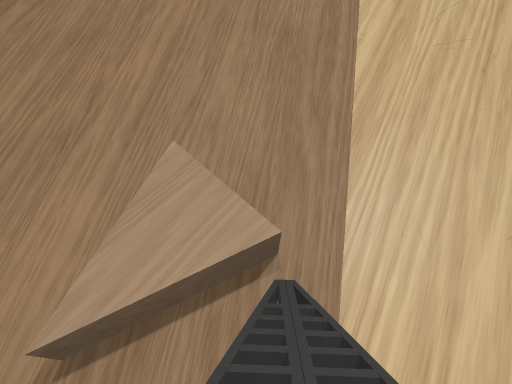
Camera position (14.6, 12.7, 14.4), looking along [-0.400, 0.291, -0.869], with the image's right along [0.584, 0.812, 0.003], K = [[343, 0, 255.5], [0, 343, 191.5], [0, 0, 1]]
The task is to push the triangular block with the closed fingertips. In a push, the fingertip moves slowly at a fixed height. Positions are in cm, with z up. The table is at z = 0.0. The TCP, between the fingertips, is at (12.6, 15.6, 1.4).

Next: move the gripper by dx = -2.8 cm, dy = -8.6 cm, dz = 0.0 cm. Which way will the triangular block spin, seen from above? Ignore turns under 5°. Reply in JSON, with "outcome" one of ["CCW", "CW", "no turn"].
{"outcome": "no turn"}
